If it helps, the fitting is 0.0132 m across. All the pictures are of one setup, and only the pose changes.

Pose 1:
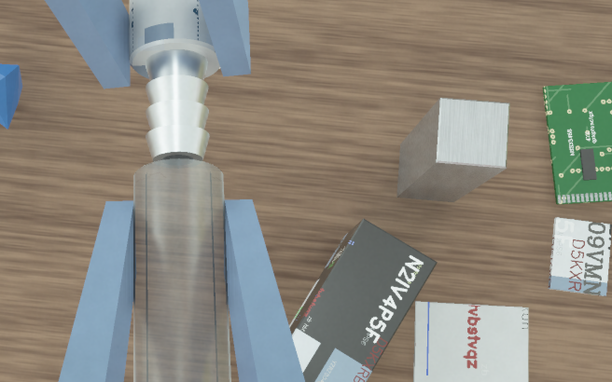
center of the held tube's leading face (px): x=178, y=176
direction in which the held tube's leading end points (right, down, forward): [-0.02, -0.95, 0.30]

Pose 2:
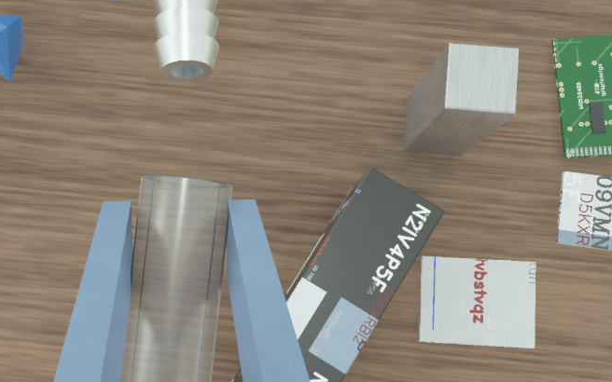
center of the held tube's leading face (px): x=187, y=181
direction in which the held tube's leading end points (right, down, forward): [0.11, -0.99, 0.01]

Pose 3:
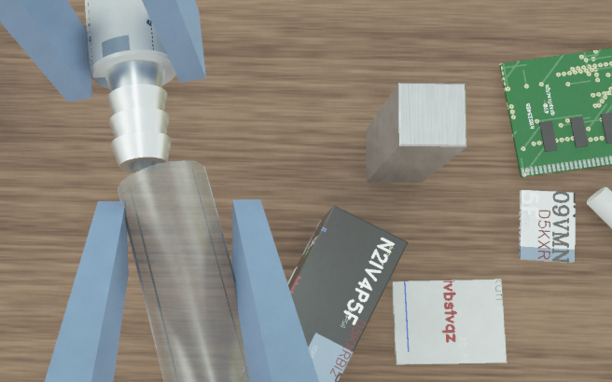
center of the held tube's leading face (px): x=161, y=178
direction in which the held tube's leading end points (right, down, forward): [-0.24, -0.94, 0.23]

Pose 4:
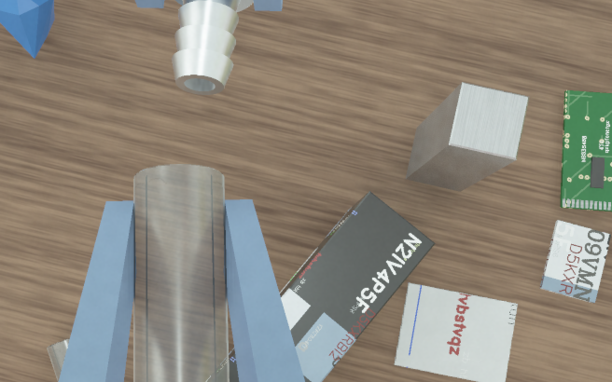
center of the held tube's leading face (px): x=178, y=177
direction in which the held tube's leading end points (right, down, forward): [-0.01, -0.98, 0.20]

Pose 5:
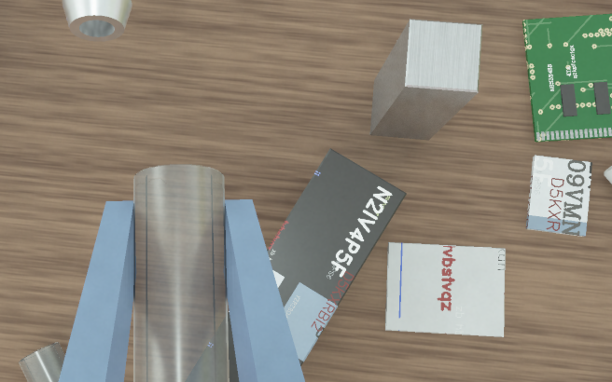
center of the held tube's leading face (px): x=178, y=177
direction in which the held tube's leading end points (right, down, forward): [-0.01, -0.98, 0.20]

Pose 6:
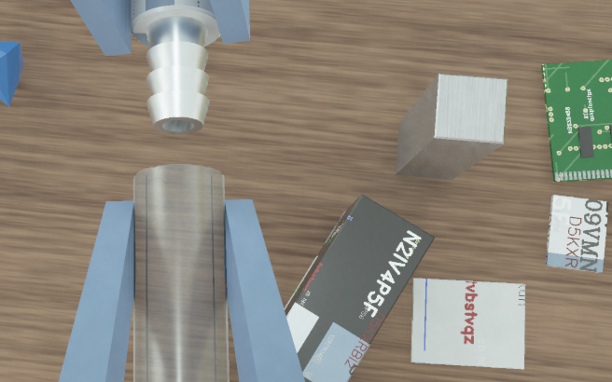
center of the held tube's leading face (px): x=178, y=177
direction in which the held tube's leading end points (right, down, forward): [-0.01, -0.98, 0.20]

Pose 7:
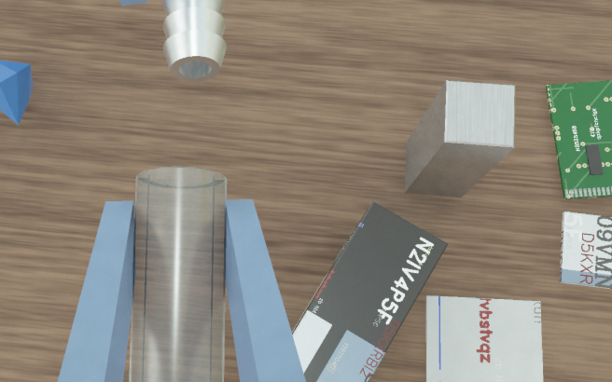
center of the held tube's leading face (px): x=181, y=178
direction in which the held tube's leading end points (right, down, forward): [0.02, -0.99, 0.16]

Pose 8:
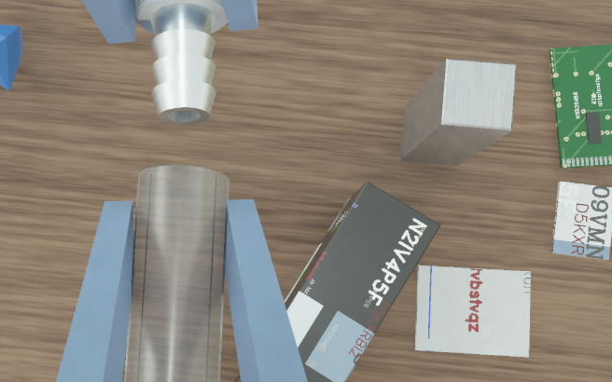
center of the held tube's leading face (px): x=183, y=177
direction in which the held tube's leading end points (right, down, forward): [0.06, -0.98, 0.19]
